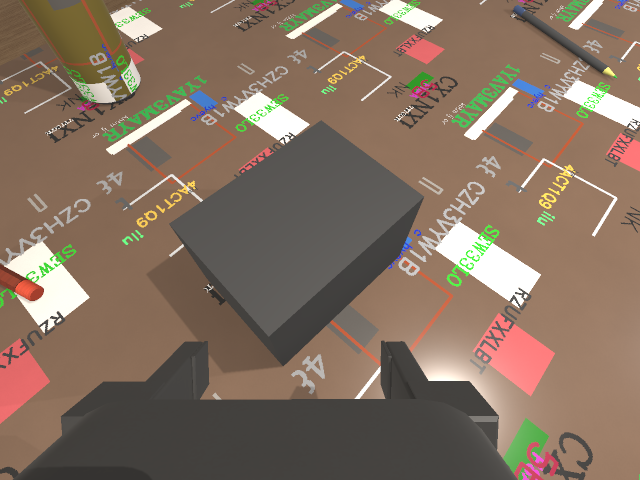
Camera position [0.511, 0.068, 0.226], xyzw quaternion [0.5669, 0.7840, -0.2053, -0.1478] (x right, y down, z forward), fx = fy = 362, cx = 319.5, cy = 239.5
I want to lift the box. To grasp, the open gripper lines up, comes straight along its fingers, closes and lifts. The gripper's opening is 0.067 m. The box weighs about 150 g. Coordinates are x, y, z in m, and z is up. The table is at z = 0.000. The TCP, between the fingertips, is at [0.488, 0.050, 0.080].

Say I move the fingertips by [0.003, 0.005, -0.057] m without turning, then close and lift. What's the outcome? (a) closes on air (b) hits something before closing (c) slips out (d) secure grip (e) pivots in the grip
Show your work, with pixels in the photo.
Open fingertips: [244, 391] and [373, 391]
Their height above the table: 0.023 m
Way in: clear.
Between the pads: nothing. They close 0.012 m to the side of it.
Answer: a

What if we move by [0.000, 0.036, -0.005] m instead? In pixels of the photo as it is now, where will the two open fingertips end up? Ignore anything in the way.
[297, 395] and [470, 395]

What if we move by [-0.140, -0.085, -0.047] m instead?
[208, 145] and [301, 145]
